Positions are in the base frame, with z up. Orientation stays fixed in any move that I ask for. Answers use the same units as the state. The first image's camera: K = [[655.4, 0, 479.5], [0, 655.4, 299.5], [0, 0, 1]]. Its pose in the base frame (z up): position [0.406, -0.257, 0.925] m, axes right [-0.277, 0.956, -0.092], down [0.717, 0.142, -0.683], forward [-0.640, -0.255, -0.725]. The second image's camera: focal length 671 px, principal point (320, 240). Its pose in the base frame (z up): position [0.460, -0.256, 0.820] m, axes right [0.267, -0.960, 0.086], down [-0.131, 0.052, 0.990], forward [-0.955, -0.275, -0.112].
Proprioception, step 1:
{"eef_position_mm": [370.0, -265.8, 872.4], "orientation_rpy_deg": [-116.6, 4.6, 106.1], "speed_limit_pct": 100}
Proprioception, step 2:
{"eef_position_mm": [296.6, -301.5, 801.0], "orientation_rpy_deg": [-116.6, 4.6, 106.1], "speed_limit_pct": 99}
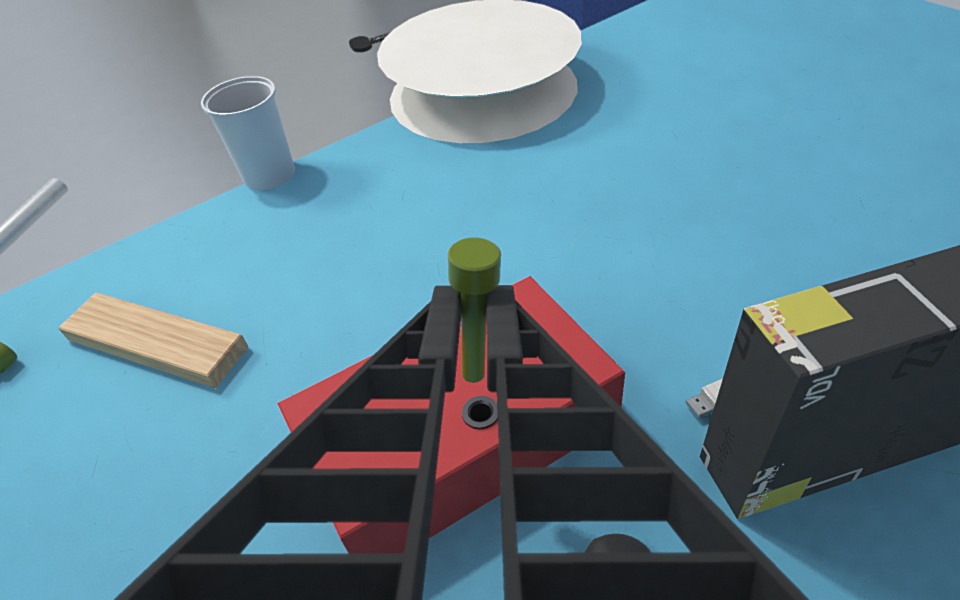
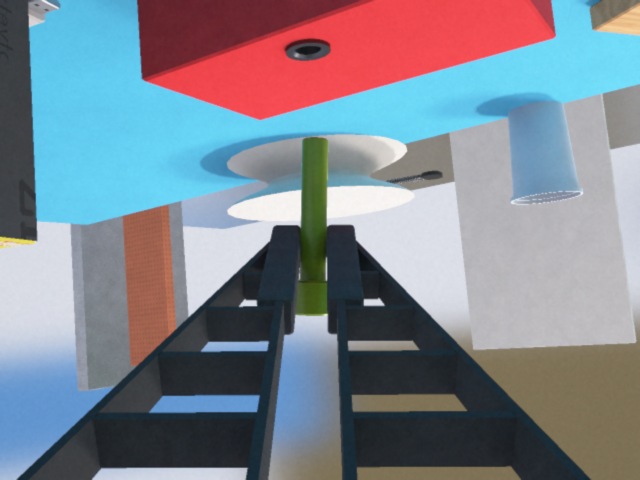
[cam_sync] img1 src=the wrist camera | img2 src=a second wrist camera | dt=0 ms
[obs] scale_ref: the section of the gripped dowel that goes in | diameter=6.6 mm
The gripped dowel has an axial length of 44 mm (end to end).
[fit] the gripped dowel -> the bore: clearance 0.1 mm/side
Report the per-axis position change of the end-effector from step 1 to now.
[-73.4, -35.7, -71.4]
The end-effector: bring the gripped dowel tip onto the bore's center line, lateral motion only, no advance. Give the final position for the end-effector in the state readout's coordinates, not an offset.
[292.8, -302.8, 801.0]
